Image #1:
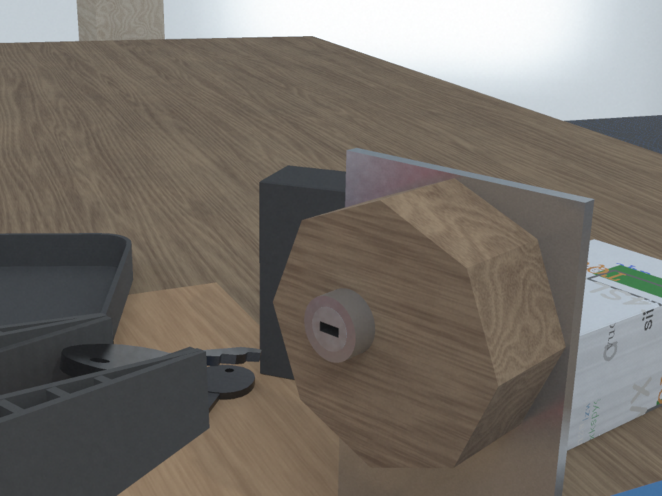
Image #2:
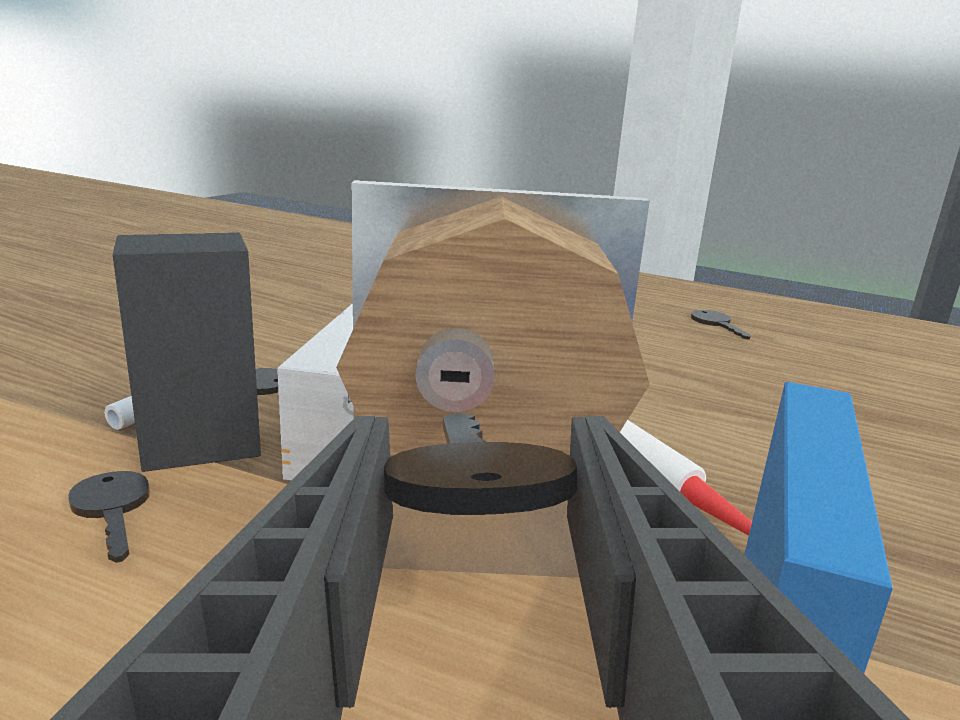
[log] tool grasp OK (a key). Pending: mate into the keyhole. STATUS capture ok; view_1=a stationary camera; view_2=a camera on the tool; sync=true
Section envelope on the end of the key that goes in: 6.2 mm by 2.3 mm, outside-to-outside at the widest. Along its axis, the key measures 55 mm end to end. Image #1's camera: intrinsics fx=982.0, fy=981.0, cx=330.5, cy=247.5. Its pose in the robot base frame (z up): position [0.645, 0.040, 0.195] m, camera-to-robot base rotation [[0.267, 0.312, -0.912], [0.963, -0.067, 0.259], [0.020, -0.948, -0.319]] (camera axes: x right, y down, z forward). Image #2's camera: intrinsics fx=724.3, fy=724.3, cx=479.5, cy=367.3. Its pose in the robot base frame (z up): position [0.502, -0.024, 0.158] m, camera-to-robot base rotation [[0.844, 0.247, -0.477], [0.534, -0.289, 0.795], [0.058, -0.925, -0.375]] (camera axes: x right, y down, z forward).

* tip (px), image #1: (257, 353)
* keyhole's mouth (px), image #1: (329, 329)
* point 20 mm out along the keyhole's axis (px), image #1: (274, 352)
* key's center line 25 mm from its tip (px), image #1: (185, 360)
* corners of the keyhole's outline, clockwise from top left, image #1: (319, 320), (339, 328), (338, 338), (319, 330)
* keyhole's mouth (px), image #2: (455, 376)
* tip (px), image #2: (458, 419)
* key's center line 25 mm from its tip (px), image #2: (469, 446)
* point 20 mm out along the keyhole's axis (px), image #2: (451, 414)
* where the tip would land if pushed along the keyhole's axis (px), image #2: (461, 367)
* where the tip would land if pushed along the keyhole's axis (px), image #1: (333, 322)
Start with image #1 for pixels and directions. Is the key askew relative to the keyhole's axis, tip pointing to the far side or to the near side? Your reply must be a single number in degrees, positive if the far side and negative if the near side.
13
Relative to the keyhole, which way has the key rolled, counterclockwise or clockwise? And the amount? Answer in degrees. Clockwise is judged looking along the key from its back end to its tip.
counterclockwise, 3 degrees
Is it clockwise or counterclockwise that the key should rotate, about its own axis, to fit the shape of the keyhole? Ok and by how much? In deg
clockwise, 3 degrees
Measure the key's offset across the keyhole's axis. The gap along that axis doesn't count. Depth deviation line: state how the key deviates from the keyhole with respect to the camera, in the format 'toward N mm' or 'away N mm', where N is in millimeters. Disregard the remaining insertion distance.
toward 2.4 mm
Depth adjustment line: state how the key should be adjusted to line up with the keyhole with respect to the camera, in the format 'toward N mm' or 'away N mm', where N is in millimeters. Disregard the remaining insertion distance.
away 2.4 mm
